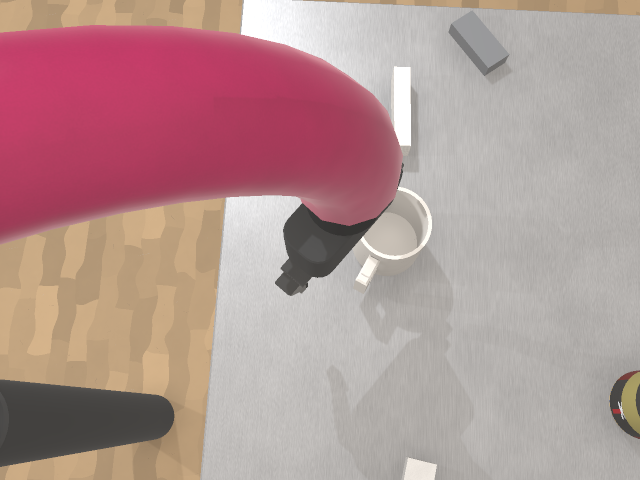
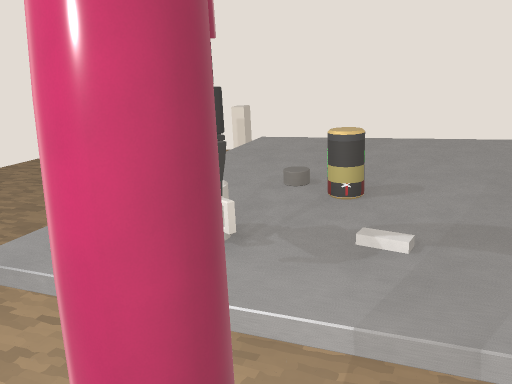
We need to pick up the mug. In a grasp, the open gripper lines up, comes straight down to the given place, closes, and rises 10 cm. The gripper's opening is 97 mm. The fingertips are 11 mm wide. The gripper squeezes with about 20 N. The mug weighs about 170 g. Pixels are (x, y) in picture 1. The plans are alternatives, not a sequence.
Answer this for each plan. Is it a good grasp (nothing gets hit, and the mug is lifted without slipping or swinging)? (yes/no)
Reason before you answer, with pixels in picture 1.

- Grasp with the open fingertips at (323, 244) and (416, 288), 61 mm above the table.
Way in: clear.
The fingers overlap it by 5 mm from their tips.
Width at the pads: 11 mm
Once gripped, the pads press on it head-on.
Weight: about 170 g
Center of mass: (386, 239), 38 mm horizontally from the middle of where it's gripped
The pads can hold that.
Answer: yes

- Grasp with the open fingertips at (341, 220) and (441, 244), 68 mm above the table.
Way in: clear.
The fingers overlap it by 10 mm from their tips.
Width at the pads: 69 mm
Once gripped, the pads press on it head-on.
Weight: about 170 g
Center of mass: (386, 239), 3 mm horizontally from the middle of where it's gripped
The pads can hold that.
Answer: yes
